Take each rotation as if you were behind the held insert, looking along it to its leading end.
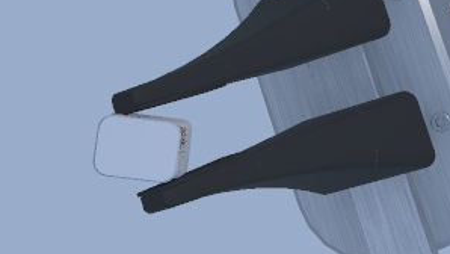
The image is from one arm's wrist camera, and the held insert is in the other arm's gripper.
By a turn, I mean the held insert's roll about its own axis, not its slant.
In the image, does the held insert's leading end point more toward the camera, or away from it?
toward
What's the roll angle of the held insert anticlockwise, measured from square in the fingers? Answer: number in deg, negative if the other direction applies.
+25
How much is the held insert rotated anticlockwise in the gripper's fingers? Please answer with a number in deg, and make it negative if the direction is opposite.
+25
